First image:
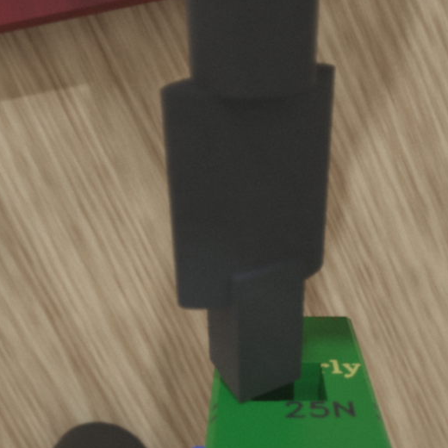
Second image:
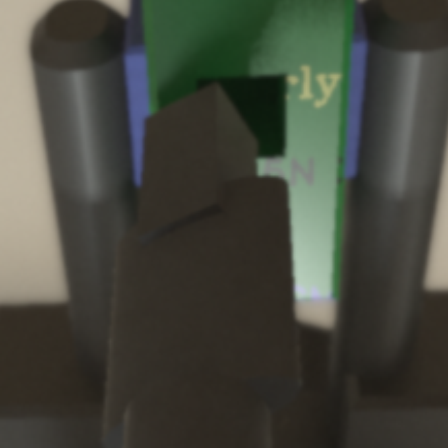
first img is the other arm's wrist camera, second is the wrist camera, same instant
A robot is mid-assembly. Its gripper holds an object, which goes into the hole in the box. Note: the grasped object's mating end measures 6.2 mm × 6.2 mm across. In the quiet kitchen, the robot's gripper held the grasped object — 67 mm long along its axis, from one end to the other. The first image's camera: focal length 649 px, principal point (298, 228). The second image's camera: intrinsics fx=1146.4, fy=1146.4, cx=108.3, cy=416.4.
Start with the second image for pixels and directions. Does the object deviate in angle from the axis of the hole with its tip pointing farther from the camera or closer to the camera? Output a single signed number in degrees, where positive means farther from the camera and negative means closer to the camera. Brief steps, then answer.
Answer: If it were straight, the object would be seen about 25° from end-on
It's seen about 38° from end-on
Its back end leans 38 - 25 = 13° farther from the camera, so its tip points closer to the camera
So: -13
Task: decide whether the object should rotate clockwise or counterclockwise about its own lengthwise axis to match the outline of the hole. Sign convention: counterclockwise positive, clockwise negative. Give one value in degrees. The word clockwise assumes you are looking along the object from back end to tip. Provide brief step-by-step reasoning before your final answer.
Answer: Across its tip, its midline runs from (165, 144) to (237, 110)
Matched to the hole, that would run from (159, 129) to (242, 125)
So it's rolled about 28° counterclockwise
So: -28
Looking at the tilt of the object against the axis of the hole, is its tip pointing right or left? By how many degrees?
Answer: 1 deg right
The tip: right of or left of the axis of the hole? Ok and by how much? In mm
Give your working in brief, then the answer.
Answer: Tip at (200, 127), hole at (241, 118)
Gap along the axis ≈ 1.1 mm
Pushed straight in, it lands at (200, 121)
Its miss has a component of 41.2 px left
Scale that way ≈ 13.23 px/mm
Offset = 41.2 / 13.23 = 3.1 mm
So: 3.1 mm left
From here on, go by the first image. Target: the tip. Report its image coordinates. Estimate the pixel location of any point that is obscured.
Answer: (254, 370)
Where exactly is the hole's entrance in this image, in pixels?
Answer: (287, 380)
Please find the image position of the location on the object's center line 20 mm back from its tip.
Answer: (253, 175)
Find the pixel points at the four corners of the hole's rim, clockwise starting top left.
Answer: (251, 362), (320, 362), (328, 400), (251, 401)
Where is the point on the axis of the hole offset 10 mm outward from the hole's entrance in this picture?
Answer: (291, 281)
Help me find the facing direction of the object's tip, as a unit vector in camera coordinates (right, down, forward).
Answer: [-0.03, 0.86, 0.52]
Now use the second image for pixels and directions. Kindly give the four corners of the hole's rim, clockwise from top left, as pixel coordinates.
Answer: (195, 78), (287, 73), (286, 157), (198, 161)
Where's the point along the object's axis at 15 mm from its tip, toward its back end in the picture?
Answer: (199, 269)
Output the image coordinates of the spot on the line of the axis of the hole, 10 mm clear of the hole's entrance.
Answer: (246, 180)
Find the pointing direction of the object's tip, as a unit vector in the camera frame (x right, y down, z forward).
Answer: [0.06, -0.79, 0.61]
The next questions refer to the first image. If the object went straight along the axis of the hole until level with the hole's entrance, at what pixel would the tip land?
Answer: (254, 381)
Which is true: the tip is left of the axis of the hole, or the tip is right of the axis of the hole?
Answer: Left
